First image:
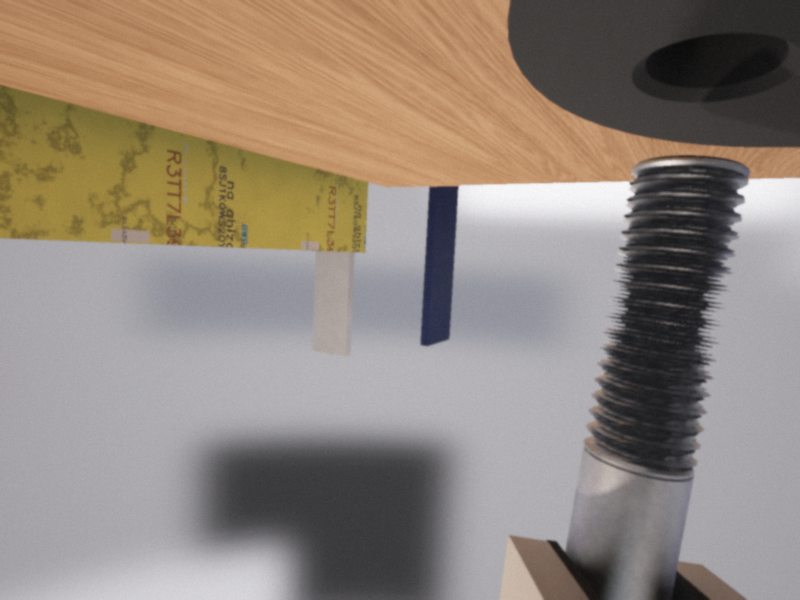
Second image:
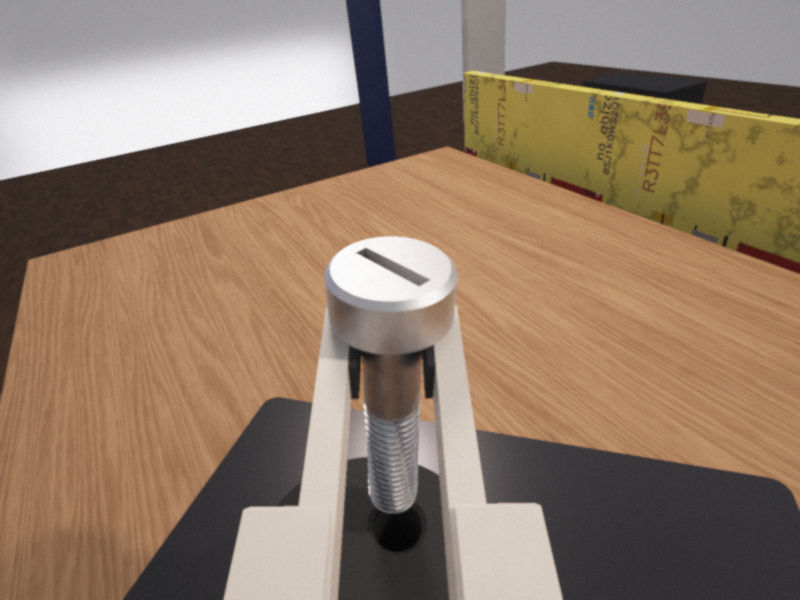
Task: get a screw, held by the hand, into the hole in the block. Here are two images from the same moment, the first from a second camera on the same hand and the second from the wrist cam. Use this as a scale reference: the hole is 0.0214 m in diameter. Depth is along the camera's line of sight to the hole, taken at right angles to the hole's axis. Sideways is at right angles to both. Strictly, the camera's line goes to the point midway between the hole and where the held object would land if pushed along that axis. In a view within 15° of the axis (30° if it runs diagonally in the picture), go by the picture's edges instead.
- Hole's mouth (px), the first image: (710, 72)
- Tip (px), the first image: (688, 168)
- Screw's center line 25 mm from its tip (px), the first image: (664, 301)
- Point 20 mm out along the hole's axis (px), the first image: (693, 185)
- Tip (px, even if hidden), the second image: (393, 493)
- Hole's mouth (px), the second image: (397, 524)
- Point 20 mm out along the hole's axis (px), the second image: (397, 499)
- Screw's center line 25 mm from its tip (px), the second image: (392, 454)
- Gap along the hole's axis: 15.3 mm
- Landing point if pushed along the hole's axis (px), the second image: (393, 512)
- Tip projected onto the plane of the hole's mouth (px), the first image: (701, 86)
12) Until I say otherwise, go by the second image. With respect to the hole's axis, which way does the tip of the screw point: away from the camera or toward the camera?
Toward
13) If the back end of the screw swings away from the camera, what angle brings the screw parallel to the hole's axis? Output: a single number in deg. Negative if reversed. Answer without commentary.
-3
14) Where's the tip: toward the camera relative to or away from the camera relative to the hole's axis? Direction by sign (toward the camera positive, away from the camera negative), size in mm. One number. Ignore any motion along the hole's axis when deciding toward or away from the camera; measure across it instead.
-5.4
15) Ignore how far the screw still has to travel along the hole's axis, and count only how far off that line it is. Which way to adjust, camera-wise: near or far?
Near.
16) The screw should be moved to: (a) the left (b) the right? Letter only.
b
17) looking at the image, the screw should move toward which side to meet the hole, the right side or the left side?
the right side
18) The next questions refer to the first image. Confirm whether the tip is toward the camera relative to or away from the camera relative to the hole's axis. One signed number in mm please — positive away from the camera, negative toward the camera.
+5.5
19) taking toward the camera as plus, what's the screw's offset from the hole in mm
-5.5 mm
